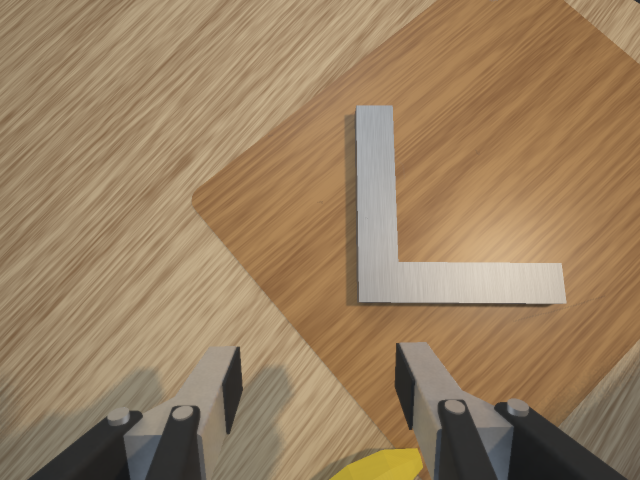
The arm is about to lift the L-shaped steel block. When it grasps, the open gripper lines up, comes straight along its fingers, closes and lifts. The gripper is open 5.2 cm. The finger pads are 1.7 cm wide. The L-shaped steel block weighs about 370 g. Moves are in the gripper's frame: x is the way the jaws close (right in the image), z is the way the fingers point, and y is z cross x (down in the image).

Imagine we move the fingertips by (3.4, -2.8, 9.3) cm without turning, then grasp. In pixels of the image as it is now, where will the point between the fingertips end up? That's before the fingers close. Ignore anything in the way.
(375, 228)

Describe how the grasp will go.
It's held firmly, and lifts cleanly.
